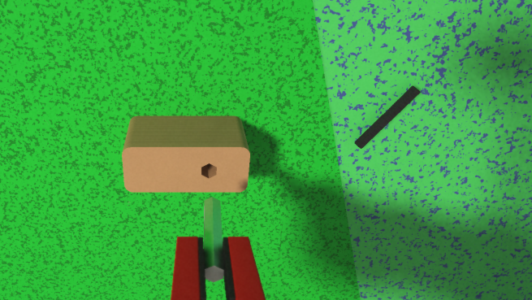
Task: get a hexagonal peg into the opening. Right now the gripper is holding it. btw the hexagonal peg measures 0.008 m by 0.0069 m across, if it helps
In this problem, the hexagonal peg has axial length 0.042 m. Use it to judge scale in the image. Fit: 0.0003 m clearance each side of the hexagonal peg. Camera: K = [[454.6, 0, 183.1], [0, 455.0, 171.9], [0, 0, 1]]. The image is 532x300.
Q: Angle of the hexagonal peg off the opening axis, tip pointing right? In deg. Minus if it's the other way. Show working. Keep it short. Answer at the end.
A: Tip at (212, 204)
30 mm back along its center line: (213, 250)
If it were straight, that would be at (216, 250)
The difference has a component of 3.3 px left
At about 2.68 px/mm, that's 3.3 / 2.68 = 1.2 mm
Its tail end leans asin(1.2 / 30) = 2° that way, so its tip points right
Answer: 2
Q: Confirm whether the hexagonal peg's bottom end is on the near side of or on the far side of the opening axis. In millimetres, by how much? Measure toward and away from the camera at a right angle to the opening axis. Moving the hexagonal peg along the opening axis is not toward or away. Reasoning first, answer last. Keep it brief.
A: Tip at (212, 204), opening at (209, 171)
Gap along the axis ≈ 32.4 mm
Pushed straight in, it lands at (208, 166)
Its miss has a component of 4.9 px to the near side
Scale that way ≈ 1.74 px/mm
Offset = 4.9 / 1.74 = 2.8 mm
Answer: Near side, 2.8 mm
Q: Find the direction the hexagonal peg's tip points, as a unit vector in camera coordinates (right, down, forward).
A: [0.04, -0.52, 0.85]
